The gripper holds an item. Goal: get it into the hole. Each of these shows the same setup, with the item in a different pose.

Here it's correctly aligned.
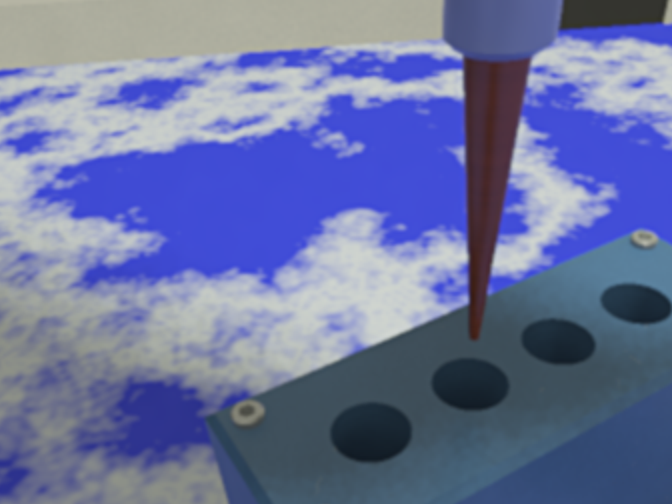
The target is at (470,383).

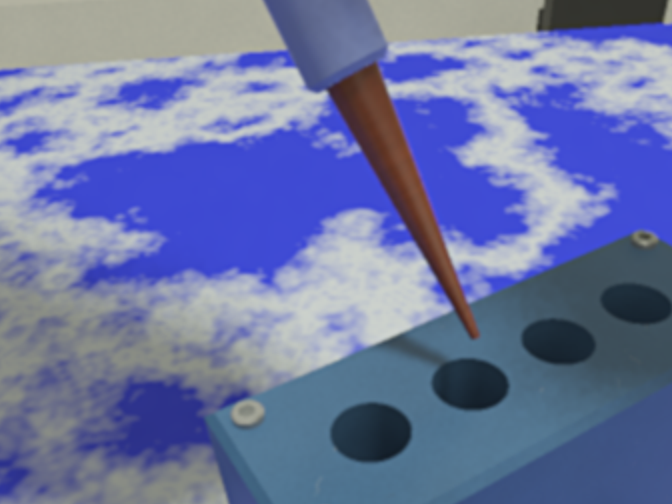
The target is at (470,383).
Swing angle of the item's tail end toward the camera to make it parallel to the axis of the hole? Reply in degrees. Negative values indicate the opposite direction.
17
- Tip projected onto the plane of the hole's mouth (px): (472,373)
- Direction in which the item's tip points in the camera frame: [0.45, 0.84, 0.30]

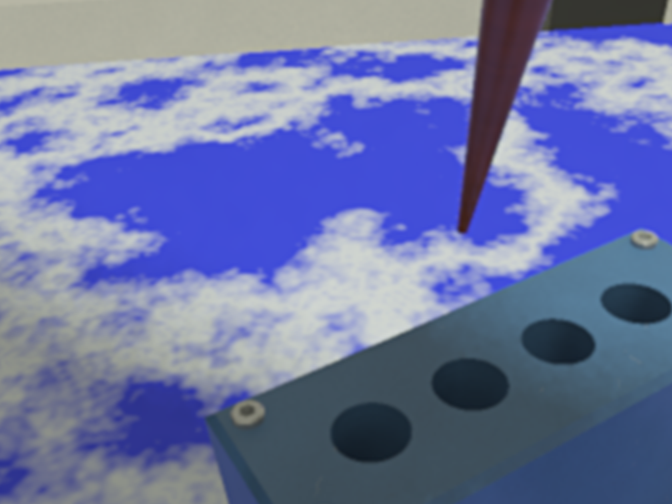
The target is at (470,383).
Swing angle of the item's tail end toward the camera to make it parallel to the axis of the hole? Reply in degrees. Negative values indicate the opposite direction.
-15
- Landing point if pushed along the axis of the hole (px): (452,396)
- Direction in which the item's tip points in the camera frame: [-0.04, 0.54, 0.84]

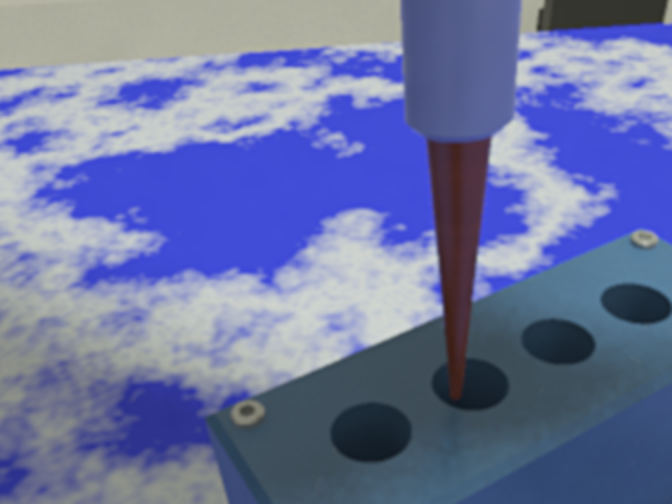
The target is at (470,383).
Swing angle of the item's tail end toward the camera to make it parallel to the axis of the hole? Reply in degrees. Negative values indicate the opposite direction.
2
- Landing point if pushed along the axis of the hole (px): (455,404)
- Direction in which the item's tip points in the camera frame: [0.08, 0.77, 0.64]

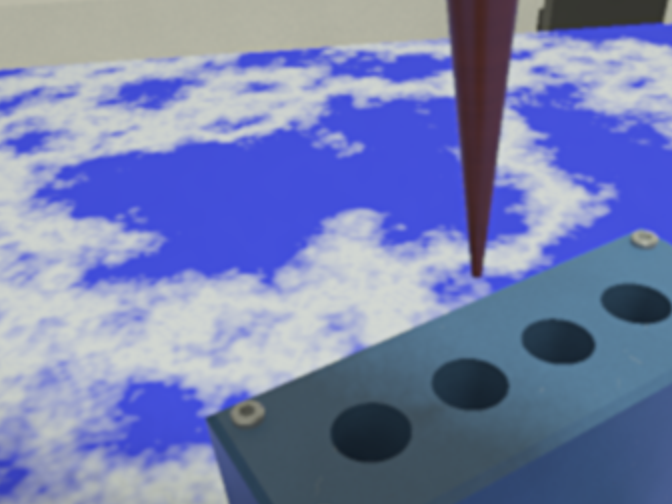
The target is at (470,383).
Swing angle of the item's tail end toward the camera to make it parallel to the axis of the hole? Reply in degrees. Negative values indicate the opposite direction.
-7
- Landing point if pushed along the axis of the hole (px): (465,410)
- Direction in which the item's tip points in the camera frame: [0.11, 0.66, 0.74]

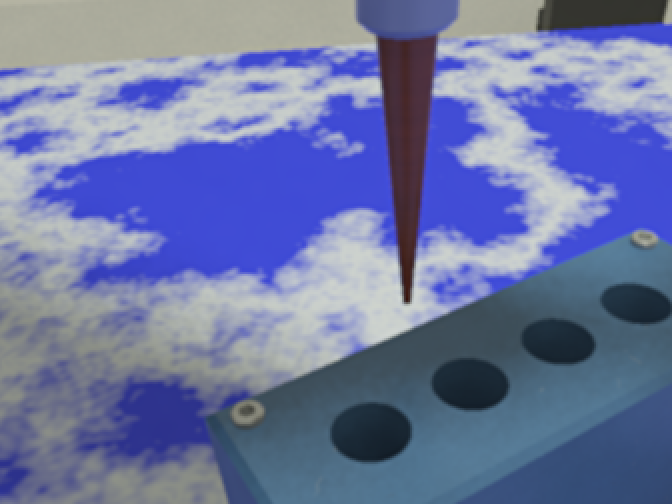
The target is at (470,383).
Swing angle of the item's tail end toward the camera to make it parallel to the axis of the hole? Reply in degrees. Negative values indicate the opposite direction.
0
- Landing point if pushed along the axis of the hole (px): (407,345)
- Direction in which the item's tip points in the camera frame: [0.04, 0.74, 0.67]

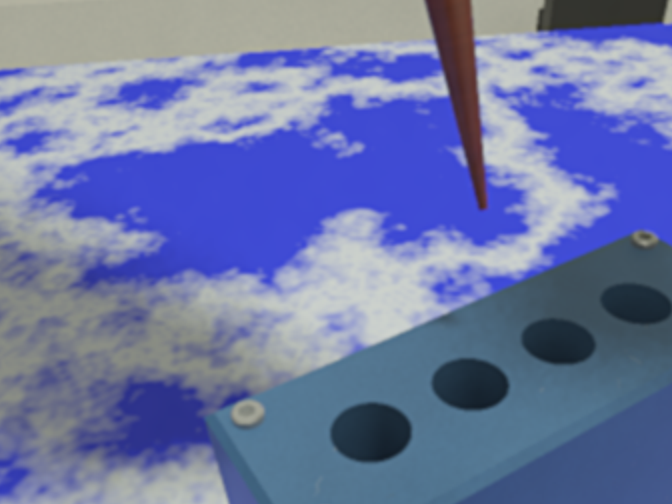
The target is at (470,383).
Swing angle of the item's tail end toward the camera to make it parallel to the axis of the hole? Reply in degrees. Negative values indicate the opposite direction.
6
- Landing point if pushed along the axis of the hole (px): (473,327)
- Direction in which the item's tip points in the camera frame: [0.25, 0.80, 0.54]

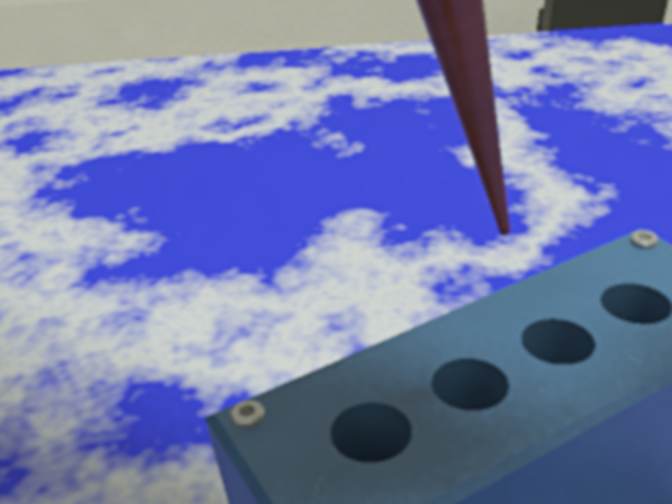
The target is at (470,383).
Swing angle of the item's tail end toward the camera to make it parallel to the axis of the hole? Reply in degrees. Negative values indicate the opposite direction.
-12
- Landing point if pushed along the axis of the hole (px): (488,388)
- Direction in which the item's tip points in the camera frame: [0.32, 0.59, 0.74]
